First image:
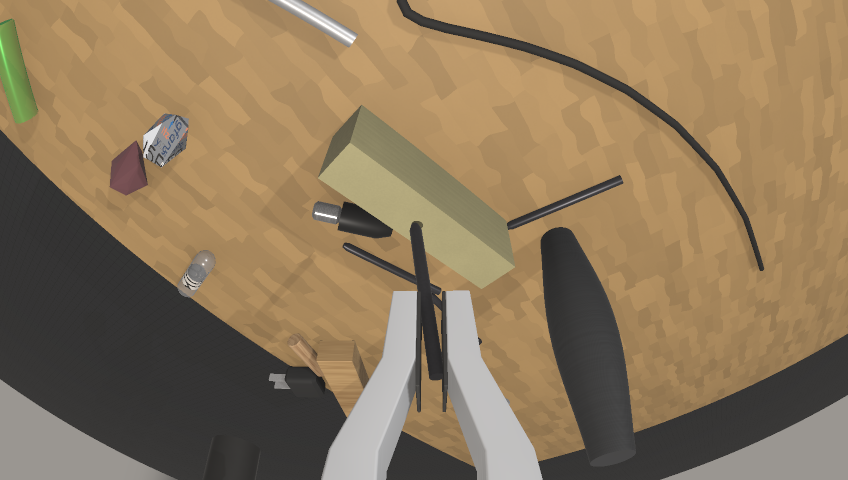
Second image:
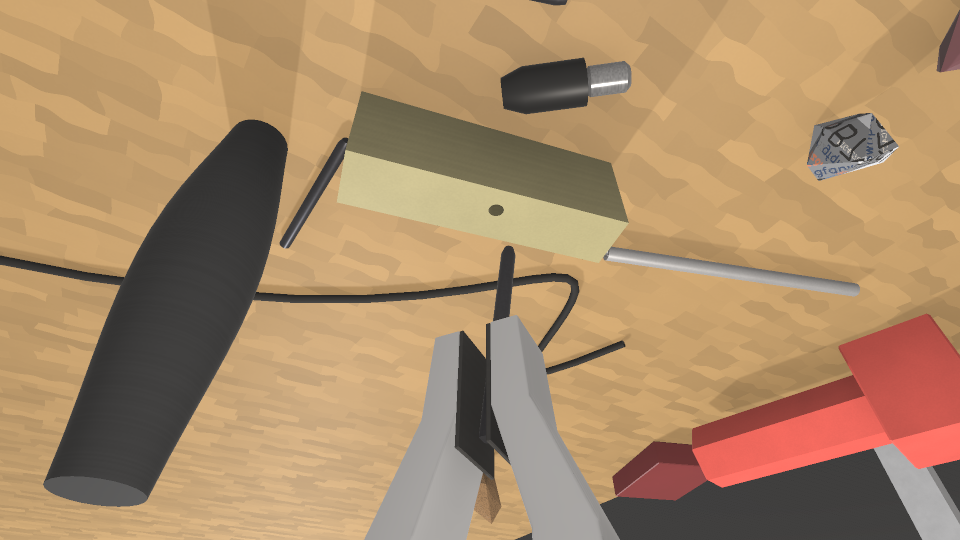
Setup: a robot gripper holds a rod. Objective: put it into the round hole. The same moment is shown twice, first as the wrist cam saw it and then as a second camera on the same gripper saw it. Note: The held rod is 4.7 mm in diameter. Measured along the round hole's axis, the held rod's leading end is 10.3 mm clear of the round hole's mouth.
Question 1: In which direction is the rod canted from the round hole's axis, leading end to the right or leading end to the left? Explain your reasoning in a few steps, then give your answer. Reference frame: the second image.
Leading end at (508, 248)
20 mm back along its center line: (503, 296)
If it were straight, that would be at (512, 296)
The difference has a component of 8.5 px to the left
At about 3.31 px/mm, that's 8.5 / 3.31 = 2.6 mm
Its back end leans asin(2.6 / 20) = 7° that way, so its leading end points to the right
Answer: Right
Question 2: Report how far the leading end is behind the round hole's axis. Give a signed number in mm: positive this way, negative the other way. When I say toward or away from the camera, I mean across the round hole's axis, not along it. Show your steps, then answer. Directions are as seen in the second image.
The second image: leading end at (508, 248), round hole at (496, 210)
The first image: leading end at (414, 225), round hole at (417, 225)
Let g be the gap along the axis, d the offset away from the second image's camera, and s the offset to the right in the second image
s ≈ 3.5 mm
In the second image it looks 12.8 mm out along the axis: 0.67 g + 0.74 d - 0.01 s = 12.8
In the first image it looks 0.1 mm out along the axis: 0.65 g - 0.72 d - 0.24 s = 0.1
Solving: g = 10.3 mm, d = 8.0 mm
Answer: 8.0
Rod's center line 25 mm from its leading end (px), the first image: (422, 274)
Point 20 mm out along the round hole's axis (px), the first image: (415, 259)
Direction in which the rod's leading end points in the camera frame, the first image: [-0.11, -0.71, 0.69]
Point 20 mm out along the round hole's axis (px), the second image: (498, 254)
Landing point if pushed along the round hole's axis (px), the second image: (507, 227)
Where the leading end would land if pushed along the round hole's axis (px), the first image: (415, 209)
